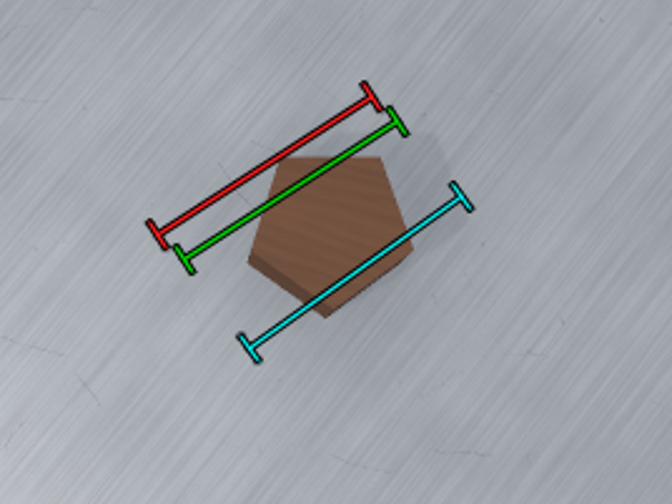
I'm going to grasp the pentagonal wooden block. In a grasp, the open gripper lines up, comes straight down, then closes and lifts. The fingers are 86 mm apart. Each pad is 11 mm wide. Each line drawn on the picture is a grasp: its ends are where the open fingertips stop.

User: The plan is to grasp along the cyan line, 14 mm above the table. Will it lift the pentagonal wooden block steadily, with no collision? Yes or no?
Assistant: Yes
